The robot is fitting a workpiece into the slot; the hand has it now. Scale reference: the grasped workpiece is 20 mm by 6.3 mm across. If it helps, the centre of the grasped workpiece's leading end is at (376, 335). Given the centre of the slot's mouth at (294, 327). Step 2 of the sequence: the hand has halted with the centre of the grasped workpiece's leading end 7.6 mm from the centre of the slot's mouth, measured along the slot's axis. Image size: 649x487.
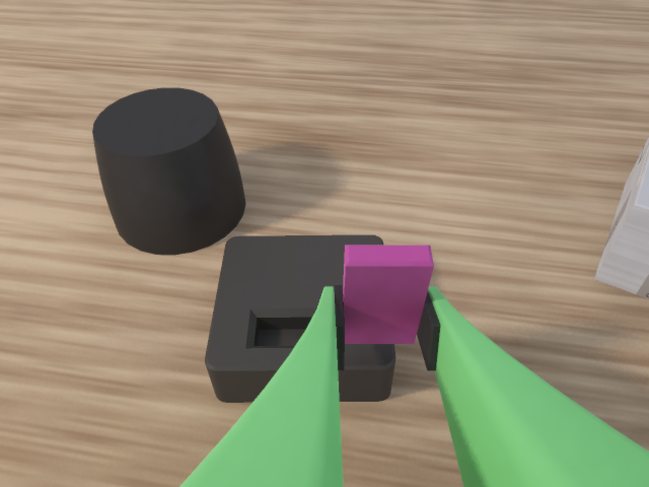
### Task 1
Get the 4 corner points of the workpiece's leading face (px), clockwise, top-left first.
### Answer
(344, 328), (408, 328), (410, 342), (344, 342)

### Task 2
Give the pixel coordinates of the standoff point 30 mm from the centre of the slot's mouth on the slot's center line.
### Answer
(288, 260)

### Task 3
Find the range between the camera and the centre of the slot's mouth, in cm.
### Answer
16.3 cm

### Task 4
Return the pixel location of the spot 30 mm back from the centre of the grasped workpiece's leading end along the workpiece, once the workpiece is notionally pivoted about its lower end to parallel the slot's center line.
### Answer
(383, 263)

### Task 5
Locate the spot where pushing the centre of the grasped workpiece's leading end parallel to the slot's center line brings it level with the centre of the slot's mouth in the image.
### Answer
(375, 350)

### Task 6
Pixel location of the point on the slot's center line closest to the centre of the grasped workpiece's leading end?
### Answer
(293, 312)

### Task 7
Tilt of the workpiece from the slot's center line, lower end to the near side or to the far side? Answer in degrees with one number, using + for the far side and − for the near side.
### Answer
4

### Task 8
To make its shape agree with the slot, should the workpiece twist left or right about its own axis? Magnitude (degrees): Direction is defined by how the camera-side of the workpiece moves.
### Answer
0°

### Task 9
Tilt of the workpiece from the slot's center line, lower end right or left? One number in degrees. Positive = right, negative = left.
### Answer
-1

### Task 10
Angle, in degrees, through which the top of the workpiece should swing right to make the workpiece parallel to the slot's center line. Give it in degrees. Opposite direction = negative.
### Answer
-1

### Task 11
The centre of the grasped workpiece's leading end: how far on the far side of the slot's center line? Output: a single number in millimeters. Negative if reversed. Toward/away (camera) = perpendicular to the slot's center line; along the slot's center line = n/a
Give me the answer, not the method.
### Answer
-8

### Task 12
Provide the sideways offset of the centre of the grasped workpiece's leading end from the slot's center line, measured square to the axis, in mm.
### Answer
25 mm
